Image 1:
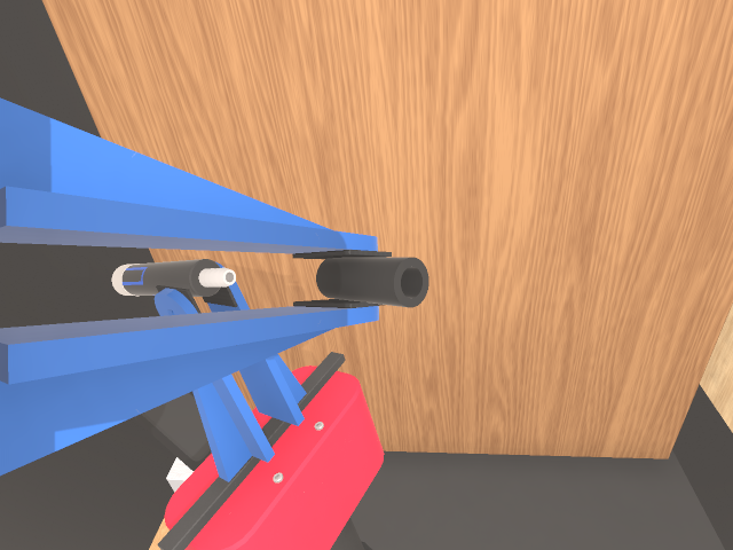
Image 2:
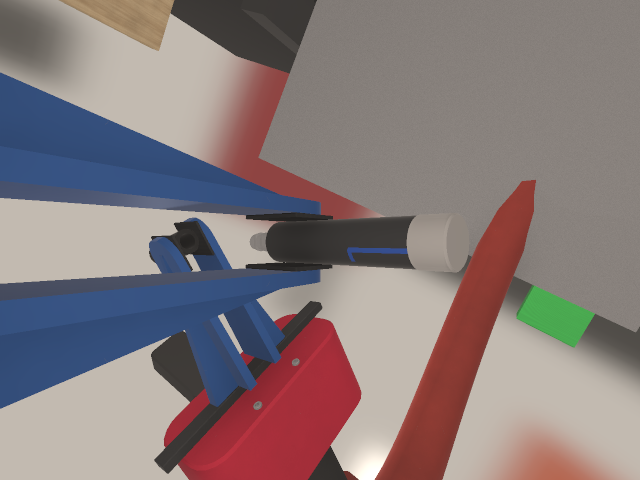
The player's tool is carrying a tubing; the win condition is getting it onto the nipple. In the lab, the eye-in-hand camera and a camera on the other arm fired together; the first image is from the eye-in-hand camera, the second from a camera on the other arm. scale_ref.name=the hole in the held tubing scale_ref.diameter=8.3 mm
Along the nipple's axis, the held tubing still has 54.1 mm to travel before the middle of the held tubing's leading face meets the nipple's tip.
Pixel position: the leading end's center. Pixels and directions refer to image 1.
(332, 277)
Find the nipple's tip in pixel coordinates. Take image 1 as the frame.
(229, 277)
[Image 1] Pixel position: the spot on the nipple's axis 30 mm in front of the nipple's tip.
(280, 275)
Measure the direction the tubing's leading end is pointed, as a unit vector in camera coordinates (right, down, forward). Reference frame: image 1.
[-0.64, -0.03, 0.77]
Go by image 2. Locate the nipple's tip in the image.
(255, 241)
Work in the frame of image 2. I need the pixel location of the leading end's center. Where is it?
(187, 241)
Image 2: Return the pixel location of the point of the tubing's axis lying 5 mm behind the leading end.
(183, 243)
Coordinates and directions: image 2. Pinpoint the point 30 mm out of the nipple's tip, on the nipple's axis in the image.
(216, 241)
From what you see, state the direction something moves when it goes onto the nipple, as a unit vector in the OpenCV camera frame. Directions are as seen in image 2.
[0.73, 0.00, -0.68]
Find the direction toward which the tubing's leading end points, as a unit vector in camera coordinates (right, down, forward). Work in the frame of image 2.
[0.67, -0.20, -0.71]
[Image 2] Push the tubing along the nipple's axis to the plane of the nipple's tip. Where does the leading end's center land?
(252, 241)
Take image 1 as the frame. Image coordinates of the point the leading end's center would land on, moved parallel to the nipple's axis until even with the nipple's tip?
(231, 279)
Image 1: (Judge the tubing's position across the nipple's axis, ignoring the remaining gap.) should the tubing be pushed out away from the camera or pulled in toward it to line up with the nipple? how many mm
pulled in toward the camera, 0.9 mm
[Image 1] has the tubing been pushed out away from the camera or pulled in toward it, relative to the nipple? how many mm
pushed out away from the camera, 0.9 mm
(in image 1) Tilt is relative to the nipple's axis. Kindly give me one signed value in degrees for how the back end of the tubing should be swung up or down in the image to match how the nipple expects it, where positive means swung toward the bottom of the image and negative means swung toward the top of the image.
-3°
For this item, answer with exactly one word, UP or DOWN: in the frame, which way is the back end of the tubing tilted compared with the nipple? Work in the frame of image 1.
DOWN
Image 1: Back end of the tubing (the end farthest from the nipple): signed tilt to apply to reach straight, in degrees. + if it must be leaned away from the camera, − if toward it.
12°
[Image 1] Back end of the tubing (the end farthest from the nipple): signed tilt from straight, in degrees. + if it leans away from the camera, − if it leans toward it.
-12°
